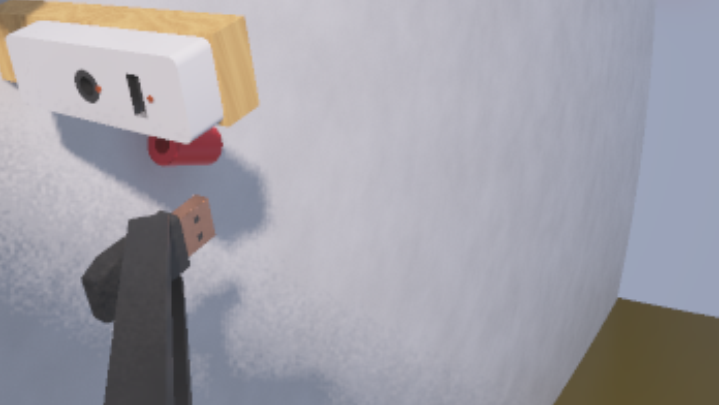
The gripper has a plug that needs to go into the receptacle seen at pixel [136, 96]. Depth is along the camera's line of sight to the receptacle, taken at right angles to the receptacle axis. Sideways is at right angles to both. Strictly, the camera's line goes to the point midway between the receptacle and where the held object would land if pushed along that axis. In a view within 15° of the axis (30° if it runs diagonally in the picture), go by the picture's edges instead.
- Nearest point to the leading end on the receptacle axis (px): (132, 98)
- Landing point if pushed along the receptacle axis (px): (210, 211)
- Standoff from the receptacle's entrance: 1.7 mm
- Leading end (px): (206, 214)
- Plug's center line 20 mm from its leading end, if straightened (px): (154, 255)
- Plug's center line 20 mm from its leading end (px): (154, 255)
